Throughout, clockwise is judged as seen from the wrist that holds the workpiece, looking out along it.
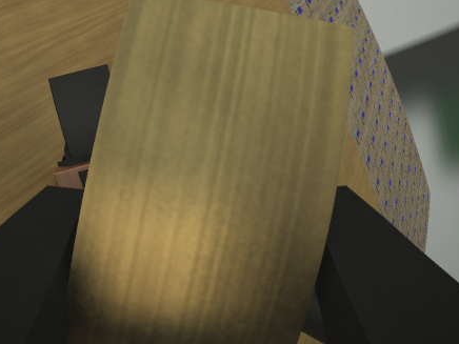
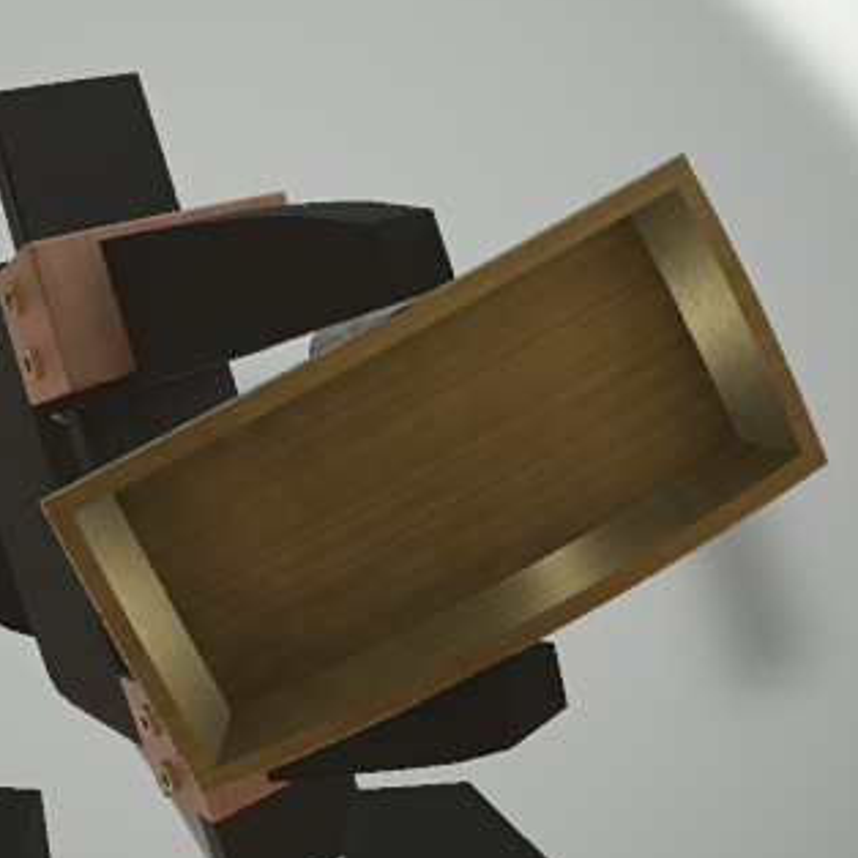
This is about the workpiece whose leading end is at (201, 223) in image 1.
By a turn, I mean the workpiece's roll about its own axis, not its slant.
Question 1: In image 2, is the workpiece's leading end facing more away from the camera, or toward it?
Toward

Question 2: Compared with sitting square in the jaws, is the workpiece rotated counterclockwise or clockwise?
Clockwise

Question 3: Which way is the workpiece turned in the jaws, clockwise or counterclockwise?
Clockwise
